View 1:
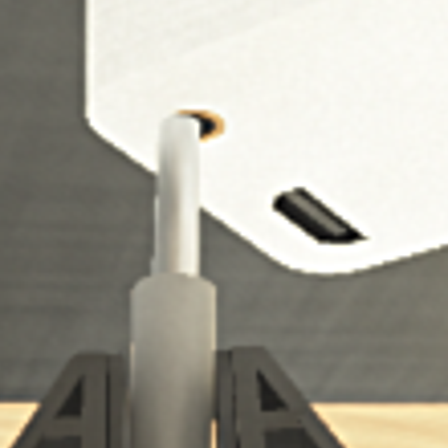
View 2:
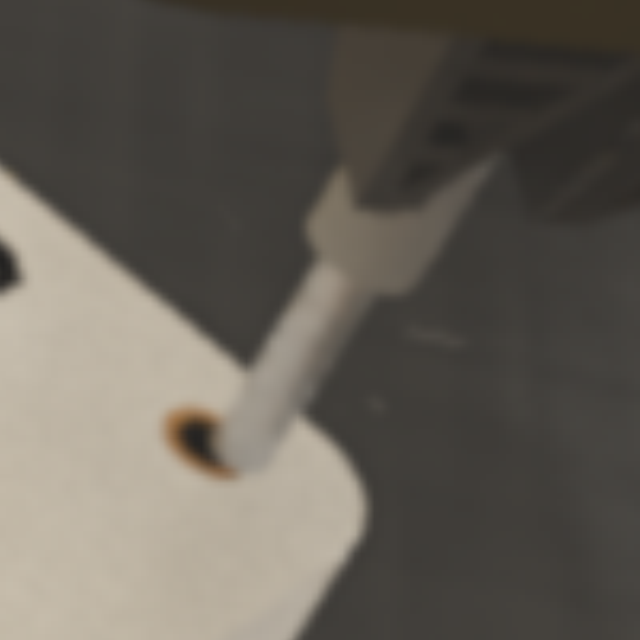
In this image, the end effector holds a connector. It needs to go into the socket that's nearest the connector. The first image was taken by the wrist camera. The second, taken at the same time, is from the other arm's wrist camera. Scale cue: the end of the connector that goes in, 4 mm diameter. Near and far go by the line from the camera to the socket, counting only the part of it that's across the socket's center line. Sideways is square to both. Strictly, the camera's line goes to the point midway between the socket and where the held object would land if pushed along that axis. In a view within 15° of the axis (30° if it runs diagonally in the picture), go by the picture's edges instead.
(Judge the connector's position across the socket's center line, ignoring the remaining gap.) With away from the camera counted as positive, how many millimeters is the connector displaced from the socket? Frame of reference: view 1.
-1.4 mm
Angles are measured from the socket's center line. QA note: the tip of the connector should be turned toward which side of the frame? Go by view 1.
Left
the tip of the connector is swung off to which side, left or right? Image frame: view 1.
right
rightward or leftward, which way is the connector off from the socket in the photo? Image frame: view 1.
leftward
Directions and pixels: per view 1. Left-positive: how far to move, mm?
-1.4 mm
